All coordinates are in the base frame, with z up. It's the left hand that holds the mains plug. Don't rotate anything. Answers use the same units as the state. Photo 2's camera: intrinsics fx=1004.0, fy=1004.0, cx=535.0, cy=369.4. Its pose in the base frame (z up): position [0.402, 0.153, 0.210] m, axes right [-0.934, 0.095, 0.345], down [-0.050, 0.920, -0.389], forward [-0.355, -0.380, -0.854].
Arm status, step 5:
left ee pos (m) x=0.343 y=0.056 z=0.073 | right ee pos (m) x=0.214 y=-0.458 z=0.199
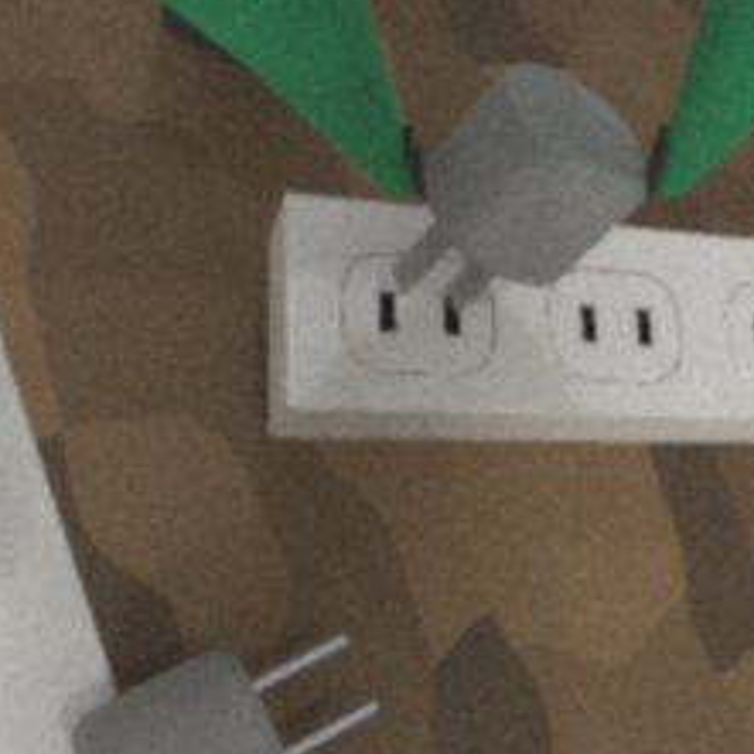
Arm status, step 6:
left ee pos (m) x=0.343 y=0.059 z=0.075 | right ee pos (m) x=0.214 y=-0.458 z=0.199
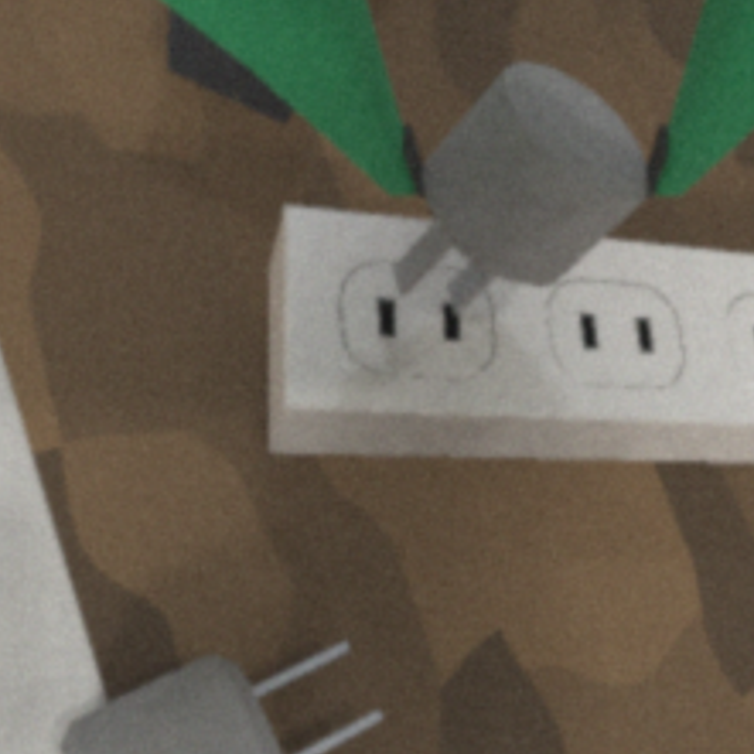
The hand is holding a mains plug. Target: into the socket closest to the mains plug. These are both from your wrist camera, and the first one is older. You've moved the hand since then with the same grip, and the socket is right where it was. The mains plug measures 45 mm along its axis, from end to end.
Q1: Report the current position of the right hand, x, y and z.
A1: x=0.214 y=-0.458 z=0.199

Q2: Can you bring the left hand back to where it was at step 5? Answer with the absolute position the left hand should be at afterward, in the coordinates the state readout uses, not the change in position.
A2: x=0.343 y=0.056 z=0.073
